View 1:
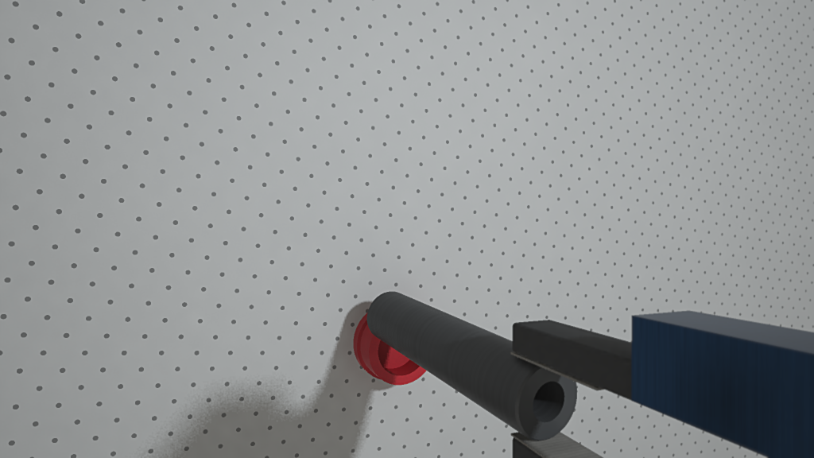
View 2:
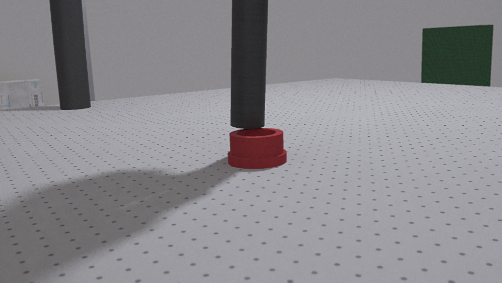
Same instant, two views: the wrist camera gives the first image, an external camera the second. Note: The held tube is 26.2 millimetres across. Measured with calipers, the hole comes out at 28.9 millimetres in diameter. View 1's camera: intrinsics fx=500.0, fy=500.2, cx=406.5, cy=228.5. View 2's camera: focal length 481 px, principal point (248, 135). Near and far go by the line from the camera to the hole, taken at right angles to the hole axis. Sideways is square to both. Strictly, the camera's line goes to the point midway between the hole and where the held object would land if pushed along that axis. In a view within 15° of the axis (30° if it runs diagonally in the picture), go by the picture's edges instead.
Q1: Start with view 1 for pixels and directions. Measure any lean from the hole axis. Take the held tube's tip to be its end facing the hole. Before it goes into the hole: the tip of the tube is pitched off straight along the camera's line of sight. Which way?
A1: Toward the lens
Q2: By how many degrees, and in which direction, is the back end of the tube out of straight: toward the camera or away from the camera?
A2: 4.7°, away from the camera
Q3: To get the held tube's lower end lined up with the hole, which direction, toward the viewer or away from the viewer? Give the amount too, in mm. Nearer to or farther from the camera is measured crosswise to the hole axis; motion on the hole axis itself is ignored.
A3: away, 18 mm
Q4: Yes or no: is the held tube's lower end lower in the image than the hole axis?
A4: no
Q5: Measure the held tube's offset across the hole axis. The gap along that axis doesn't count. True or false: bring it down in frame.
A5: True
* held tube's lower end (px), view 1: (389, 315)
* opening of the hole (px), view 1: (403, 349)
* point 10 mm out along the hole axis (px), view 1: (410, 354)
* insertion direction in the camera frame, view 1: [-0.40, -0.03, 0.92]
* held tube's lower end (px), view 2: (247, 125)
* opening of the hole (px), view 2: (256, 132)
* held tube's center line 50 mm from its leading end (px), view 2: (248, 58)
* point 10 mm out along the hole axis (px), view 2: (255, 118)
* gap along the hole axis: 2 mm
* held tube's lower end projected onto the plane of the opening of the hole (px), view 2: (247, 128)
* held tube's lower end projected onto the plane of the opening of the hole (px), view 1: (388, 314)
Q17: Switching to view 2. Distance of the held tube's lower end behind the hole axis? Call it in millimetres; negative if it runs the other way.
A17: 20
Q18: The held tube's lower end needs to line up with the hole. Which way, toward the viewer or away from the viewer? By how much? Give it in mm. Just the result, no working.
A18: toward, 20 mm
